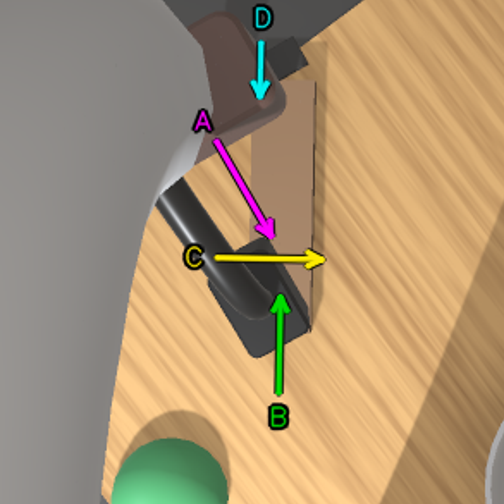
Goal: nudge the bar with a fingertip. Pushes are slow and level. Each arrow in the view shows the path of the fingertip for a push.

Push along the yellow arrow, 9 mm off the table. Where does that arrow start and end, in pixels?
From (217, 257) to (321, 259)

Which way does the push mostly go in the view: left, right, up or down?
right

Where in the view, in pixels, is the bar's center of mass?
(282, 206)

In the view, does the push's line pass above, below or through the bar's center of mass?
Below it

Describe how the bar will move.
It slides, and turns counterclockwise by about 35° (seen from above).
